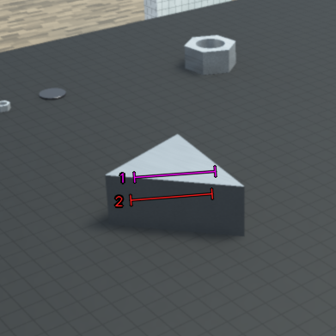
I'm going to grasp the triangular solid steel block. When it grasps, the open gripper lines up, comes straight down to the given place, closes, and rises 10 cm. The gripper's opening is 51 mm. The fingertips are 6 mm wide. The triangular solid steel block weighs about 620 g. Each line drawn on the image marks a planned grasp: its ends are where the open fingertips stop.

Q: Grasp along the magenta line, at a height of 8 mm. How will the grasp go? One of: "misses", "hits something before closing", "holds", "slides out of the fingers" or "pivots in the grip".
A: slides out of the fingers
